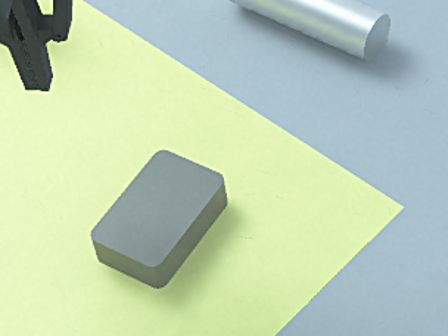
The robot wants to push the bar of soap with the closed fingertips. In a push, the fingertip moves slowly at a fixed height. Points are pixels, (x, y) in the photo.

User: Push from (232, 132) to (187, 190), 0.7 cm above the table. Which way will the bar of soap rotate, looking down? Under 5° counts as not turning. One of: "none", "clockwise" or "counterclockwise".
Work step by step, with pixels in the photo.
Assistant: In the photo, it goes mostly down.
The center of mass is at (160, 217). Projected to the push's height, it's at (161, 221).
The push's line passes through the center of mass.
Pushing down, through the center of mass, slides it with almost no turn.
Answer: none
